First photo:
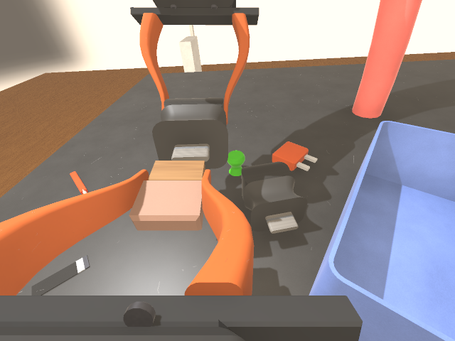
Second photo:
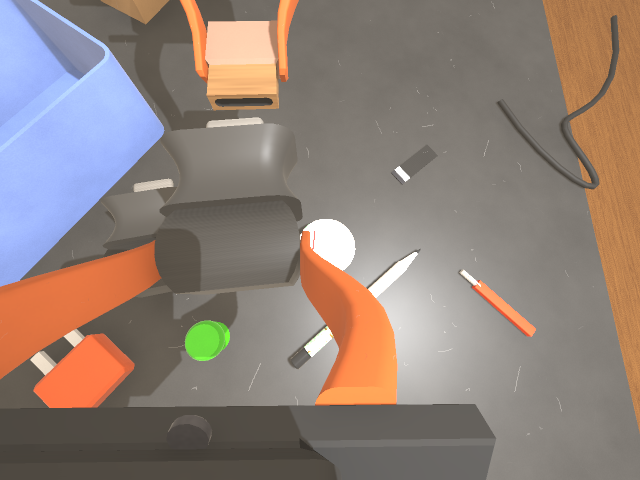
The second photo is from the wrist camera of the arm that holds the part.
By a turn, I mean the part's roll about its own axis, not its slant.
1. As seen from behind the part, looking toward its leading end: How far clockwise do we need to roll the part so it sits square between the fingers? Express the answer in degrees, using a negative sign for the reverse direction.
0

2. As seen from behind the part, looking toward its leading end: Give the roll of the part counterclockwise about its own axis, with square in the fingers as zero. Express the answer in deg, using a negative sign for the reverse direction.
0
